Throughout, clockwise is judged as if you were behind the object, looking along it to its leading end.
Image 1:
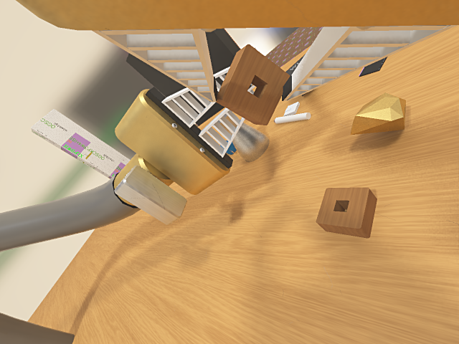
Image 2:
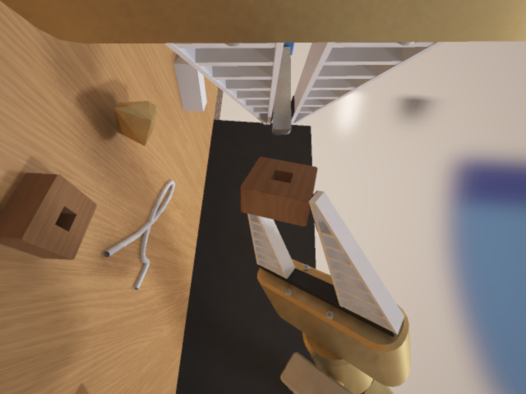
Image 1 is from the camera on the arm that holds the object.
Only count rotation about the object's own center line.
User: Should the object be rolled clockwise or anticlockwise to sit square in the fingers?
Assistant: anticlockwise
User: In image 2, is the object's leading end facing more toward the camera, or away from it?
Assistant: toward
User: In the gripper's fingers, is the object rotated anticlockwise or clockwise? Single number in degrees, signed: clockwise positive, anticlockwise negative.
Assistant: 28
